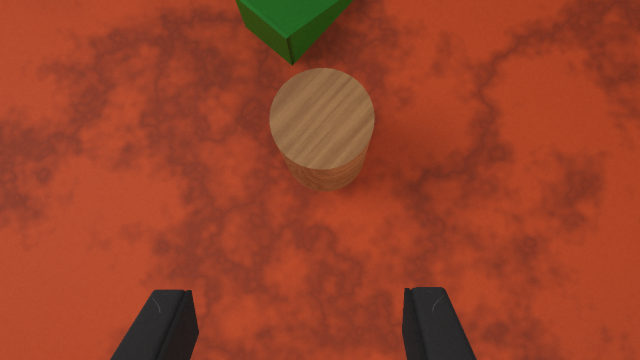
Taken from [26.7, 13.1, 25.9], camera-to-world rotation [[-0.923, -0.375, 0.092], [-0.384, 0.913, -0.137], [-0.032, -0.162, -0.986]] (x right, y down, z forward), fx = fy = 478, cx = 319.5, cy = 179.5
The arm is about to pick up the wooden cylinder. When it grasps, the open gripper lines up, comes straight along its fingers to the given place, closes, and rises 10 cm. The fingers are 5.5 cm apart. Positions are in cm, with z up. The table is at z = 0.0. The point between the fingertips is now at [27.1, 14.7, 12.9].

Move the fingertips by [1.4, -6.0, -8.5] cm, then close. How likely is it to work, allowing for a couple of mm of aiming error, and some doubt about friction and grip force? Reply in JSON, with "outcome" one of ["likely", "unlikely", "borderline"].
{"outcome": "likely"}
